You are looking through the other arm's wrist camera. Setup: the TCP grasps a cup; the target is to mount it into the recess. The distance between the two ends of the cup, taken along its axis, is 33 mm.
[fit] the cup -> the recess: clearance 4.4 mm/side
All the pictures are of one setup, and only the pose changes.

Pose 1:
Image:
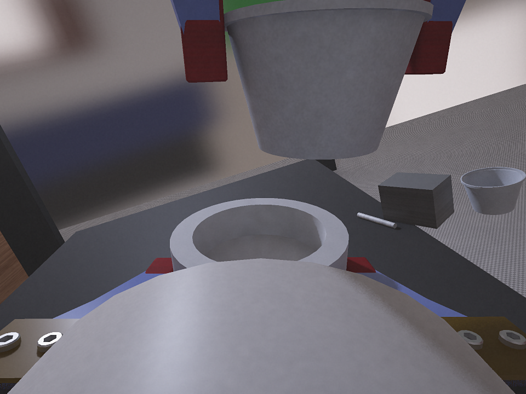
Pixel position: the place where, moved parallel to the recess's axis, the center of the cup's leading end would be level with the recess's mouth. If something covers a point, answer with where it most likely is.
x=313, y=229
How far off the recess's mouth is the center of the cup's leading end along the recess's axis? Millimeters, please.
27.8 mm

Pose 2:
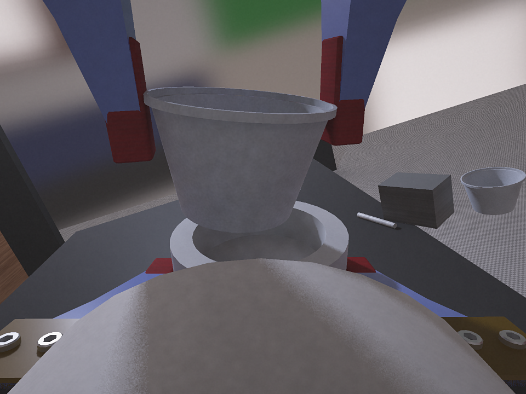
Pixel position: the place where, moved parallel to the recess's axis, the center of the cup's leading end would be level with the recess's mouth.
x=238, y=231
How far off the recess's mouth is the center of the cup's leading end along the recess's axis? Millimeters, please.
9.0 mm

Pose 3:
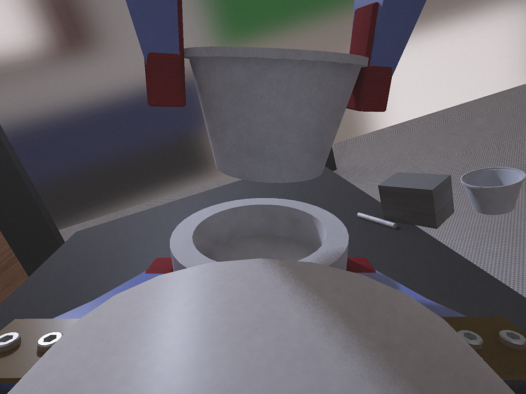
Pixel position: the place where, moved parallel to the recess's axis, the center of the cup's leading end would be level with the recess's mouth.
x=270, y=221
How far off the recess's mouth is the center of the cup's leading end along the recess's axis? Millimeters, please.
19.6 mm

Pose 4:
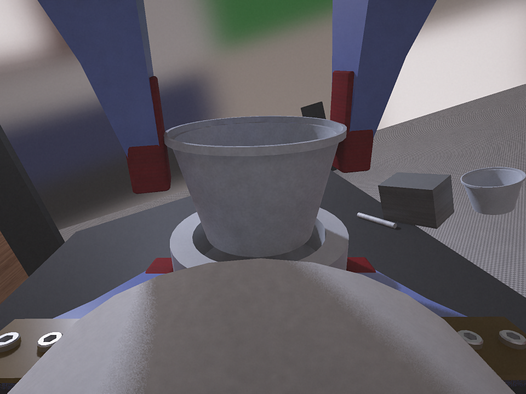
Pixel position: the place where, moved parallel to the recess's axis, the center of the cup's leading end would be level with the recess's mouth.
x=259, y=229
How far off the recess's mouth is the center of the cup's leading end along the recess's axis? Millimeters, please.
0.2 mm

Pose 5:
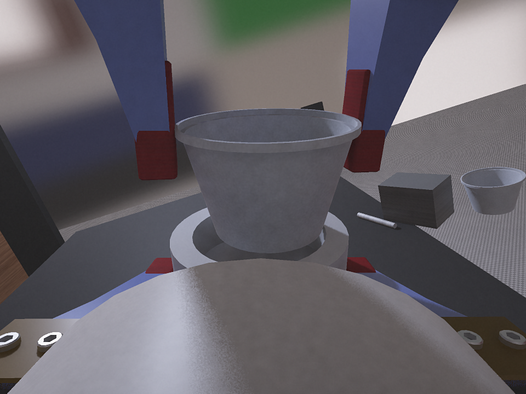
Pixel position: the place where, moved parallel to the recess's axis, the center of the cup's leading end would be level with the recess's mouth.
x=268, y=229
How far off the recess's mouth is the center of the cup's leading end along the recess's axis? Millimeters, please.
2.1 mm

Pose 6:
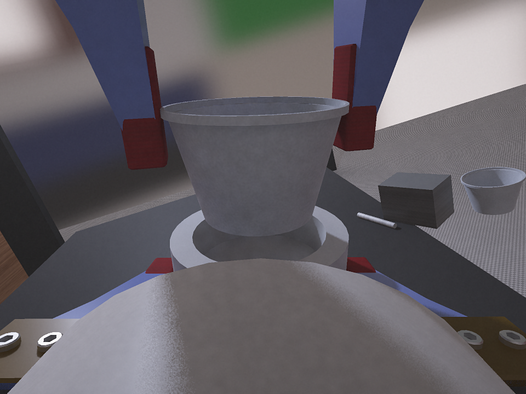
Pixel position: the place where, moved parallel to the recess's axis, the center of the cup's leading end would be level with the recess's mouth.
x=259, y=230
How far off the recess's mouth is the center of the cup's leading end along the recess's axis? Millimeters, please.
6.9 mm
